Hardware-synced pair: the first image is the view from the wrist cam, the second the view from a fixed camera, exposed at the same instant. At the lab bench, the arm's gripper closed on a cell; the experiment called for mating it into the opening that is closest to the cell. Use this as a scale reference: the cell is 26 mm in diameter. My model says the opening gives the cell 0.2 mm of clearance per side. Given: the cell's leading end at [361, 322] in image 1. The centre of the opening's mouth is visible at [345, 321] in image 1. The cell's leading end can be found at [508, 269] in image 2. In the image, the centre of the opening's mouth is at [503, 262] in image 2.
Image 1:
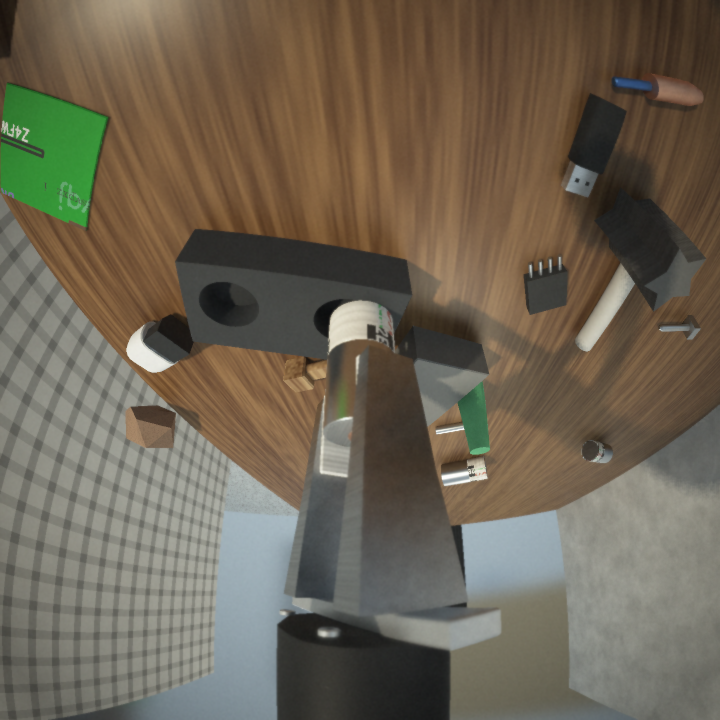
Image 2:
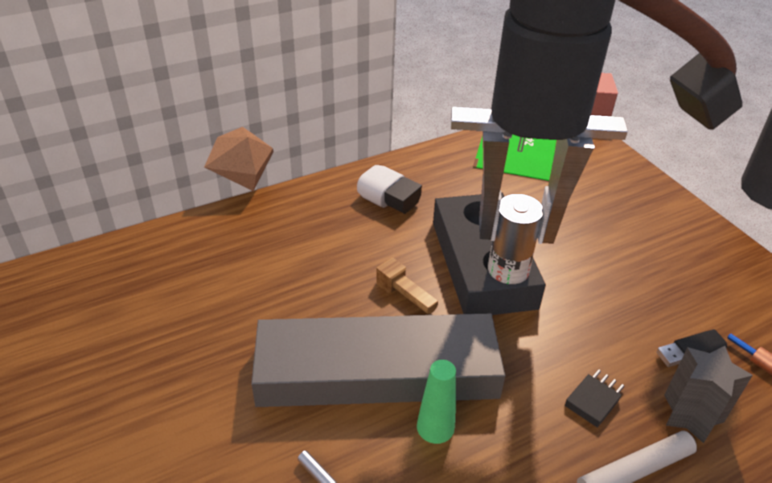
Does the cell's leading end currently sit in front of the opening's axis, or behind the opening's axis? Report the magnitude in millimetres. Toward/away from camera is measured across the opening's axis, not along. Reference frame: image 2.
5.5 mm in front
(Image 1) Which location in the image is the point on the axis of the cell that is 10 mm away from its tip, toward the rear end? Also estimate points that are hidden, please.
[361, 341]
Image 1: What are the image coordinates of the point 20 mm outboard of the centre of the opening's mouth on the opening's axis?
[343, 360]
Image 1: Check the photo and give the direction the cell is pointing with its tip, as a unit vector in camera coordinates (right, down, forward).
[0.00, -0.81, 0.58]
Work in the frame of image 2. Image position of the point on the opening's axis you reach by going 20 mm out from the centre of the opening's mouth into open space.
[508, 239]
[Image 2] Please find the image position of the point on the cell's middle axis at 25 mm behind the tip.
[514, 240]
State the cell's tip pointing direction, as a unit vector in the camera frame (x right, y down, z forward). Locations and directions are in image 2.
[-0.03, 0.74, 0.68]
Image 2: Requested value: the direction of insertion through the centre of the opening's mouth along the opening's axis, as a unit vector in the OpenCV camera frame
[-0.03, 0.74, 0.68]
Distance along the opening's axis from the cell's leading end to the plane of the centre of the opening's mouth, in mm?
0.1 mm
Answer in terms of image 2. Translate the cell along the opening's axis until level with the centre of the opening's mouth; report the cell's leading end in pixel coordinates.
[508, 269]
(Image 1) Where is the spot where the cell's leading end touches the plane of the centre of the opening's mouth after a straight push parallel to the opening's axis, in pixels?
[361, 322]
